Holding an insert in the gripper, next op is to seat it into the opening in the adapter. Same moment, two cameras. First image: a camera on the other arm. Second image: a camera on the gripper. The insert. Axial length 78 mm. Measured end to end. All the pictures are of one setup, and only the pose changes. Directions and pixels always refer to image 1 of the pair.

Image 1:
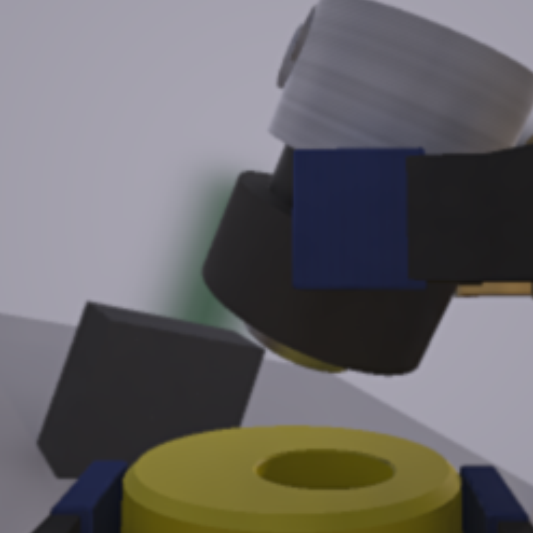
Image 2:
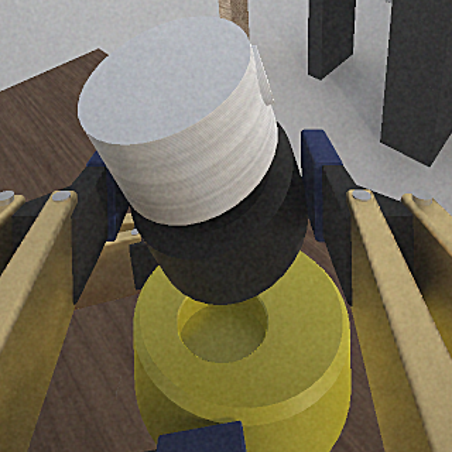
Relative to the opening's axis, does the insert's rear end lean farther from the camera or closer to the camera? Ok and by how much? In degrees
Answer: 19° closer
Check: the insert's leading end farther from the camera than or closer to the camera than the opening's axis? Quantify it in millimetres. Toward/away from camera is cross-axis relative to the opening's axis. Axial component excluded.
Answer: 6.2 mm farther
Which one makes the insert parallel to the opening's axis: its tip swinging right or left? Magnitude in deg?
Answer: 22° right

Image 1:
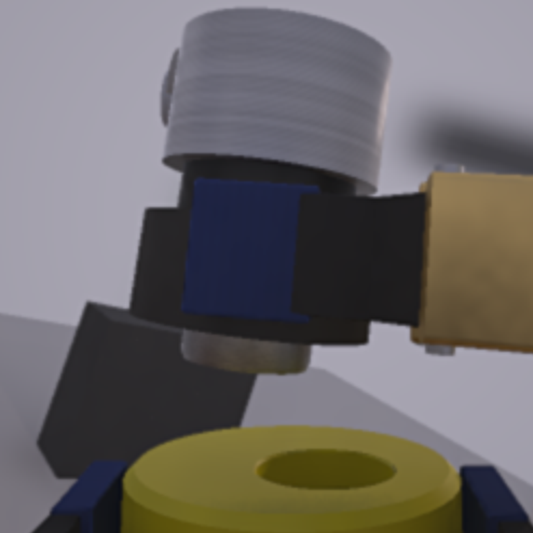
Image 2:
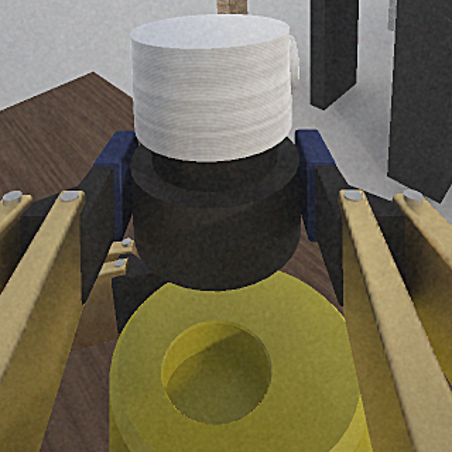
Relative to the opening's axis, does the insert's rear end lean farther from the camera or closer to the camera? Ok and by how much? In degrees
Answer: 2° closer
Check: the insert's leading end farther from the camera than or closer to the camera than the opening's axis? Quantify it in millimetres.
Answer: 2.6 mm farther
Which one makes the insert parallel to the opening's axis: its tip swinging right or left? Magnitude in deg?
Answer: 7° right

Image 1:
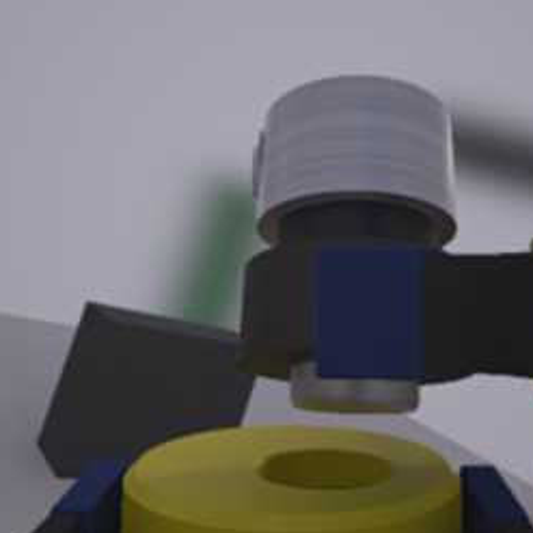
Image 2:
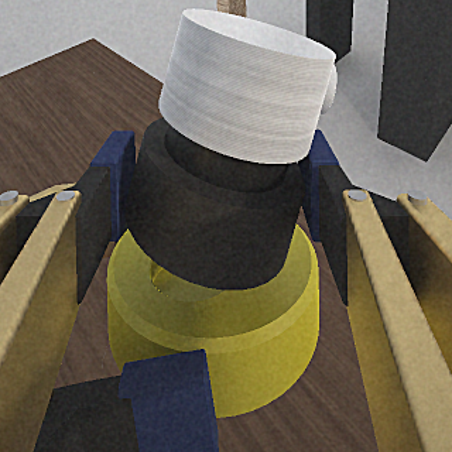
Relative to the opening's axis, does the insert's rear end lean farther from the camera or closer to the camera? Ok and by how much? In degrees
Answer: 16° farther
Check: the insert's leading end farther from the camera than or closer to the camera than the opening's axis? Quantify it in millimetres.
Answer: 2.7 mm farther
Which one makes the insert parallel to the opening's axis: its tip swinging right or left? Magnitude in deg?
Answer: 1° right

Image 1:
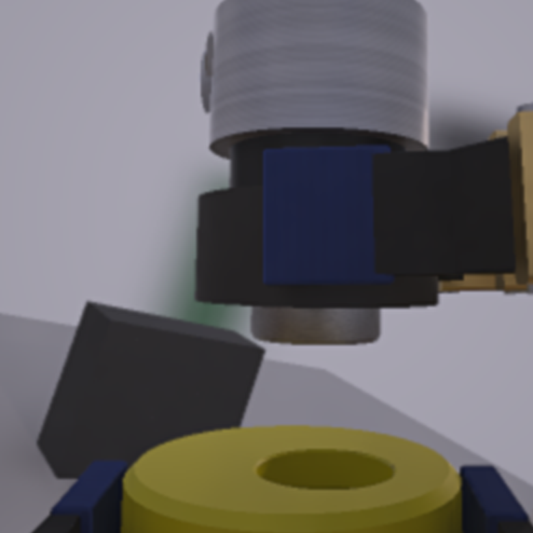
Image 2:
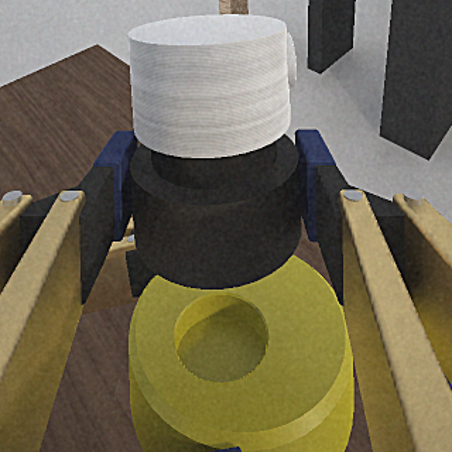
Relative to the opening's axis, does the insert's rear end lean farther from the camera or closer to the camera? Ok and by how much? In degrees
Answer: 2° closer
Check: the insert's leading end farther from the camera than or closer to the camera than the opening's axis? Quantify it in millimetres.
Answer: 0.1 mm farther
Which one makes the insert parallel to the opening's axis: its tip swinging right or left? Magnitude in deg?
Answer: 1° right
